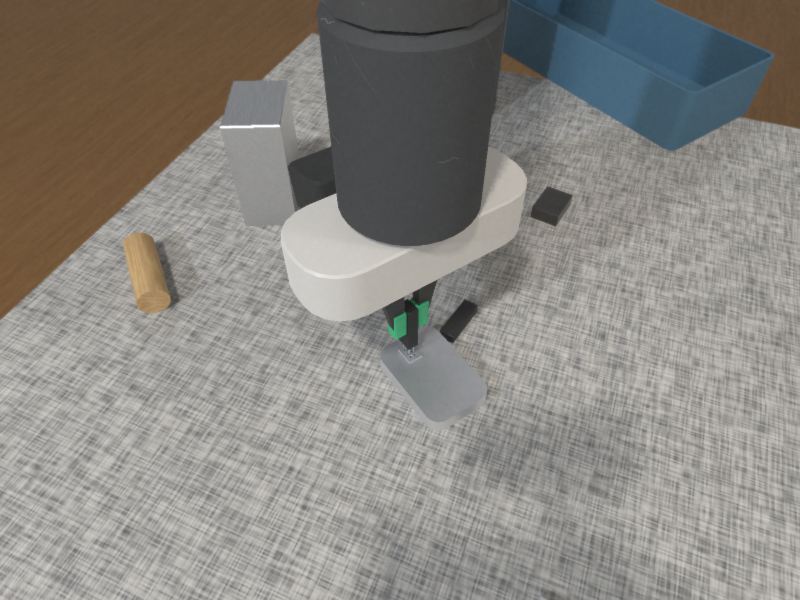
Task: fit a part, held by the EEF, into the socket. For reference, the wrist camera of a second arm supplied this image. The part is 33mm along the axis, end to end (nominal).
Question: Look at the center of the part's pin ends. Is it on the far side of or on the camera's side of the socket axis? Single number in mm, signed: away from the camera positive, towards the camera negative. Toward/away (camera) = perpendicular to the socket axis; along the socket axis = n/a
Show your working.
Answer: Tip at (408, 349), socket at (410, 352)
Gap along the axis ≈ 1.9 mm
Pushed straight in, it lands at (408, 351)
Its miss has a component of 0.9 px away from the camera
Scale that way ≈ 1.56 px/mm
Offset = 0.9 / 1.56 = 0.6 mm
Answer: 0.6

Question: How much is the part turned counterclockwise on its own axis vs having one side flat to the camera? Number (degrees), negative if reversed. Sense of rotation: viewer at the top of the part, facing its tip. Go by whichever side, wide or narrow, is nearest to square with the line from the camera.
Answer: 34

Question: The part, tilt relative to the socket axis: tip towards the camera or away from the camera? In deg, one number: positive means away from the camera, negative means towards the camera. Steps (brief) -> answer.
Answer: Tip at (408, 349)
30 mm back along its center line: (408, 310)
If it were straight, that would be at (409, 312)
The difference has a component of 1.9 px away from the camera
At about 1.6 px/mm, that's 1.9 / 1.6 = 1.2 mm
Its top leans asin(1.2 / 30) = 2° that way, so its tip points towards the camera
Answer: -2

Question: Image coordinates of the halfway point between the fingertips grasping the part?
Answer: (408, 326)

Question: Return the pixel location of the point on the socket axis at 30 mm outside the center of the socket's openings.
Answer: (410, 315)

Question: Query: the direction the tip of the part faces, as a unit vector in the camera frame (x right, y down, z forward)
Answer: [0.02, 0.68, 0.73]

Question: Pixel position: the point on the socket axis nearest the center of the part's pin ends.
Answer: (410, 350)
